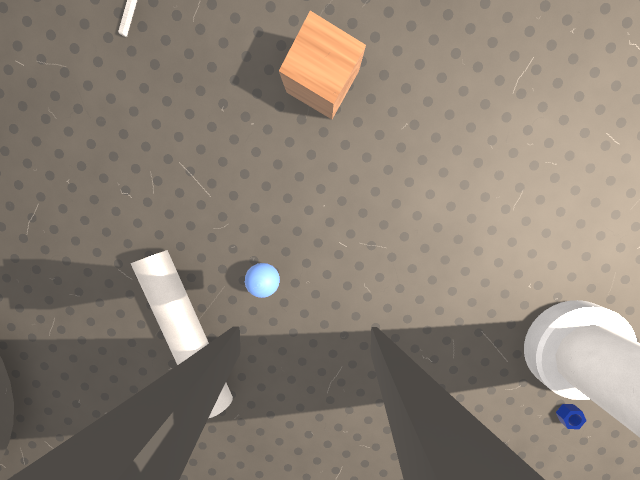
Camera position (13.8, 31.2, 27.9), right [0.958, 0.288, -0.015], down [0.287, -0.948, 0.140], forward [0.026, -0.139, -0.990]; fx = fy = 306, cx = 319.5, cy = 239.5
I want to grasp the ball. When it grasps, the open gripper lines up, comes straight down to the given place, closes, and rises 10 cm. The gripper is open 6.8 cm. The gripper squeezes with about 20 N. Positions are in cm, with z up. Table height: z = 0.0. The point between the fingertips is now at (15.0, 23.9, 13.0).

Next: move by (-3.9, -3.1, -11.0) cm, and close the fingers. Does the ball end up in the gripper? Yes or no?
No

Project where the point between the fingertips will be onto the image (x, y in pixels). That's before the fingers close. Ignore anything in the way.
(261, 301)

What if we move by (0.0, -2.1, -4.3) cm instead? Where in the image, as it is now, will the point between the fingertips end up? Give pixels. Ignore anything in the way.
(301, 337)

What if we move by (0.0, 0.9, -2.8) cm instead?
(312, 304)

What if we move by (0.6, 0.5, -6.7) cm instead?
(321, 293)

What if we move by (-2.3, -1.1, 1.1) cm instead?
(253, 356)

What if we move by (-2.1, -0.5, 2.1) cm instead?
(255, 357)

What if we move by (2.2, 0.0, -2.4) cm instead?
(342, 330)

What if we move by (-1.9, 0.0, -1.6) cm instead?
(275, 317)

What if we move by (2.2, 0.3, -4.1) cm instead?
(343, 316)
